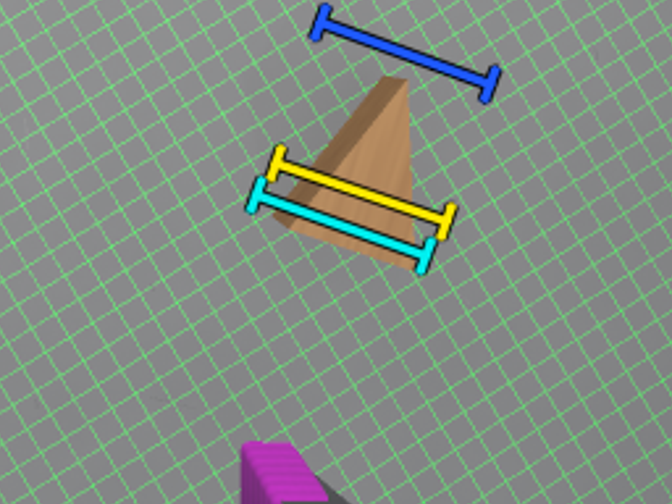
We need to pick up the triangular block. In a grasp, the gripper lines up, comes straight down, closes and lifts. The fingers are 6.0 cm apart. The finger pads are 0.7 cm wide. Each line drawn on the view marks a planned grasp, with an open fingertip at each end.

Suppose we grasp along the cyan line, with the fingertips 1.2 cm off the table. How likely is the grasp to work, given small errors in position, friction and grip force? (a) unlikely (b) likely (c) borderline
b
